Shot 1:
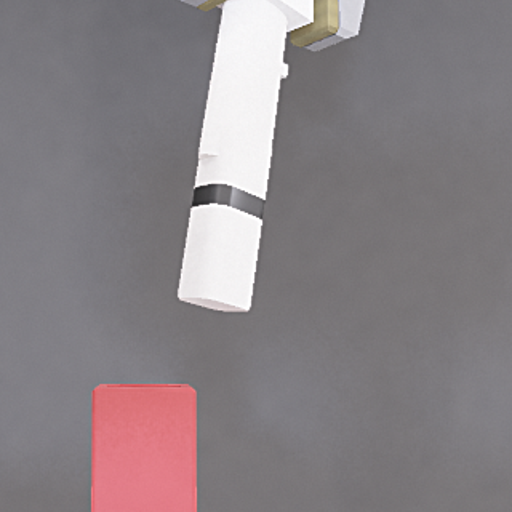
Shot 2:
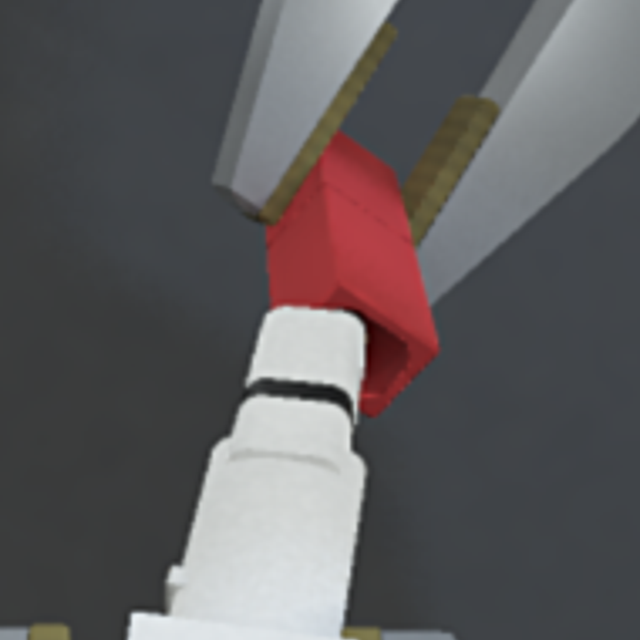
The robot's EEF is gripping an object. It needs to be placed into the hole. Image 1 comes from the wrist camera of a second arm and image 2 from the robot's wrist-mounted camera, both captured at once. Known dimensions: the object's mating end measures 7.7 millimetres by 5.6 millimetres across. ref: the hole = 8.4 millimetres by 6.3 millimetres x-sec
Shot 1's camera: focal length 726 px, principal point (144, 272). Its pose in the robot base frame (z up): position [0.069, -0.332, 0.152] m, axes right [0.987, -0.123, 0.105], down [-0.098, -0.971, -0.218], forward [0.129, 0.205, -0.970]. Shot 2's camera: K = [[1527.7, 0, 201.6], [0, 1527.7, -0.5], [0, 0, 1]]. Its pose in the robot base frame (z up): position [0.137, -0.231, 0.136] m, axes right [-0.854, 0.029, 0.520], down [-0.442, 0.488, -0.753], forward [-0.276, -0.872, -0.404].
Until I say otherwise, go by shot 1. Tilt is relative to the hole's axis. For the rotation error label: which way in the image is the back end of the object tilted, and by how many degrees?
Right, 9°

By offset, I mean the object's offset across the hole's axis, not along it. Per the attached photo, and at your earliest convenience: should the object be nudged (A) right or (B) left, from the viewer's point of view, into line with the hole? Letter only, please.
B

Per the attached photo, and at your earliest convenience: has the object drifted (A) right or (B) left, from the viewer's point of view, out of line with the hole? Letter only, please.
A

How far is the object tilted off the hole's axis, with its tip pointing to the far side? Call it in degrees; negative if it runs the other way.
-4

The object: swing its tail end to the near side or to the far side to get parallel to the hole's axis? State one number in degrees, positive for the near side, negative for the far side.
4

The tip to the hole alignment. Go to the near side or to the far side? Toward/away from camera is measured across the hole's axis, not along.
Far side

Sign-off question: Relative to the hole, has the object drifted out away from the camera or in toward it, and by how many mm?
In toward the camera, 2 mm

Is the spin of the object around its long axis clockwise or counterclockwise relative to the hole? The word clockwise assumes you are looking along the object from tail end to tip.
Counterclockwise
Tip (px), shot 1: (213, 304)
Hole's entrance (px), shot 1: (143, 385)
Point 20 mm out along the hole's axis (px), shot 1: (143, 210)
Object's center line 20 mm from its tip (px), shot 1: (238, 134)
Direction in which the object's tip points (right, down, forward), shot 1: [-0.16, 0.97, -0.17]
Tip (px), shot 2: (313, 340)
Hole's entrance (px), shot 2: (357, 352)
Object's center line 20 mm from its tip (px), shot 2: (280, 501)
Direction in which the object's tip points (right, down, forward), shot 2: [0.17, -0.30, 0.94]
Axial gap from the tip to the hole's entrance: 9 mm
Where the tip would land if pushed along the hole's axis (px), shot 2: (306, 279)
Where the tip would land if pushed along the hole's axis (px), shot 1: (214, 387)
